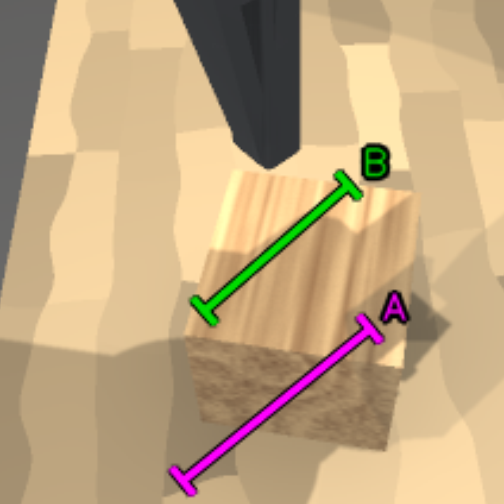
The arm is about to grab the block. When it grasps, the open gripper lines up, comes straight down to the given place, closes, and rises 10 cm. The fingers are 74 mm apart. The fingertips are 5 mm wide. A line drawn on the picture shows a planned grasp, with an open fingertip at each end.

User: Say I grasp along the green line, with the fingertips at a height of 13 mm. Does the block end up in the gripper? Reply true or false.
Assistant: false
